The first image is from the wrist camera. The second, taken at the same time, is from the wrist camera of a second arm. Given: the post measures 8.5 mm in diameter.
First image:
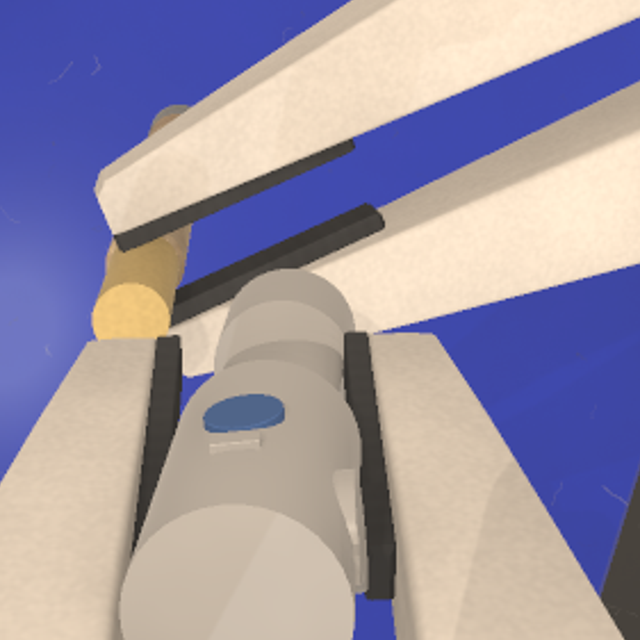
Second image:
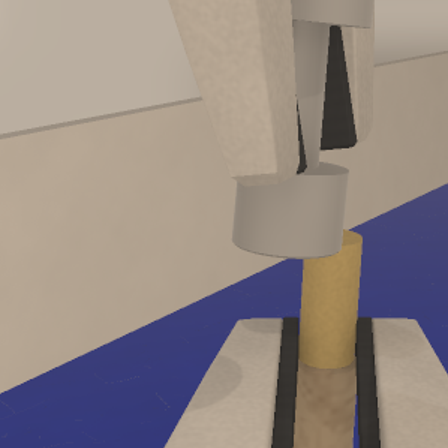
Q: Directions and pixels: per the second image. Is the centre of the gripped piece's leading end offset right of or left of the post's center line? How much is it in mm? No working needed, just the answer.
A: 6.3 mm left
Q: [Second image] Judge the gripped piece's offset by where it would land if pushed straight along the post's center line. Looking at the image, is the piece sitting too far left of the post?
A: Yes
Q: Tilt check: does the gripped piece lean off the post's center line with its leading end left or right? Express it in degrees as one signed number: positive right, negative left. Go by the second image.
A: -2
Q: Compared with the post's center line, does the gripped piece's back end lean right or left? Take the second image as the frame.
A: Right
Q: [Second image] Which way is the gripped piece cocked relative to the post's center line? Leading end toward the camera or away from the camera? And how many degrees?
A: 5° toward
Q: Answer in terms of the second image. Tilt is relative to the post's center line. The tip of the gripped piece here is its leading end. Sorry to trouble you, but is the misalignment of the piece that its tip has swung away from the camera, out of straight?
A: No
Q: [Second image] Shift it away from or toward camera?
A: Away
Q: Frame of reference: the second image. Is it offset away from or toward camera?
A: Toward
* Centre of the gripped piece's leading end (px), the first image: (290, 330)
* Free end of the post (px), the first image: (130, 320)
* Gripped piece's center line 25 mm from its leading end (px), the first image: (271, 430)
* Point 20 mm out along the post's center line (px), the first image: (111, 395)
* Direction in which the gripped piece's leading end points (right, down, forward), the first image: [0.03, -0.15, 0.99]
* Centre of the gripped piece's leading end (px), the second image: (286, 245)
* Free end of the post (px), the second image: (333, 236)
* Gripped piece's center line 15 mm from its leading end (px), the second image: (297, 129)
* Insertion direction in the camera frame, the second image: [-0.07, 0.98, 0.16]
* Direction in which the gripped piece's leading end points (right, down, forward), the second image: [-0.10, 0.99, 0.08]
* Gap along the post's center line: 3.5 mm
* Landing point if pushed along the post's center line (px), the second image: (285, 271)
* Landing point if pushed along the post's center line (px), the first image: (289, 318)
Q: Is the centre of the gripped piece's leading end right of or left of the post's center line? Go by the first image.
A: Right
